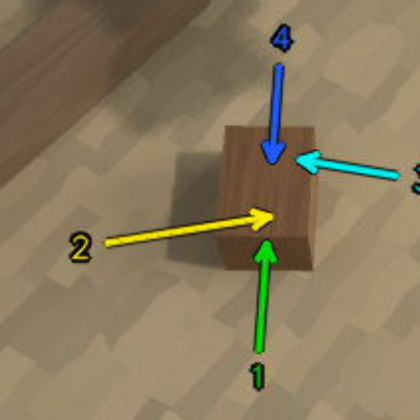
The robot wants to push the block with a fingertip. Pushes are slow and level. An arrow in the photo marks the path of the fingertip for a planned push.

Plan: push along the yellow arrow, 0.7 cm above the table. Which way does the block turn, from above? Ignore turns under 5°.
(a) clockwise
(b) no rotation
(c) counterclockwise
c
